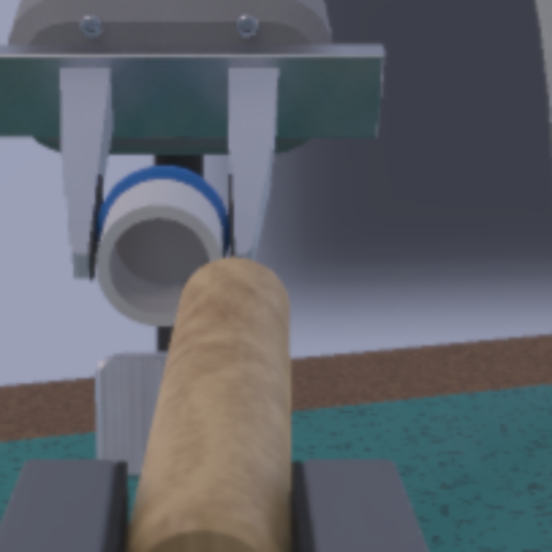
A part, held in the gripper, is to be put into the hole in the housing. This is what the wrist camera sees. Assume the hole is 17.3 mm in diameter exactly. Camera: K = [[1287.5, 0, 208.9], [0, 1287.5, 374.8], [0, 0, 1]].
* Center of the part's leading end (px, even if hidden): [234, 307]
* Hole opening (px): [159, 267]
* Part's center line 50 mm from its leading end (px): [219, 453]
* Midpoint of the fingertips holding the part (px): [209, 510]
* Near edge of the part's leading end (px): [236, 263]
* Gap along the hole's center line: 24.4 mm
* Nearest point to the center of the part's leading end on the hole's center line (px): [153, 316]
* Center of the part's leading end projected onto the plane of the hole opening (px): [232, 259]
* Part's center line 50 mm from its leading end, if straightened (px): [242, 451]
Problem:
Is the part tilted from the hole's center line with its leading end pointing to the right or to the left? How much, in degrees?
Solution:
Right, 3.1 deg
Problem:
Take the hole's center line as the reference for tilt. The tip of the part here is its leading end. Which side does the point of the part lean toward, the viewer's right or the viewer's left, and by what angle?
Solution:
The viewer's right, 3.1°
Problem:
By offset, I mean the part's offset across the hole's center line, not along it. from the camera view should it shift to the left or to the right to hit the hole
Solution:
to the left
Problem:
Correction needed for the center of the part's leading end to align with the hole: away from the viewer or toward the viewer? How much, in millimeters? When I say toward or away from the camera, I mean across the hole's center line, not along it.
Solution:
Away, 1.8 mm
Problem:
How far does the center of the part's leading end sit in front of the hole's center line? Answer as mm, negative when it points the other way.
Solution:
1.8
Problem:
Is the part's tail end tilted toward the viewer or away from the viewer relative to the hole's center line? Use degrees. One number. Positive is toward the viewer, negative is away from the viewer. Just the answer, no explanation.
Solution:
-0.4
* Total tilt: 3.2 deg
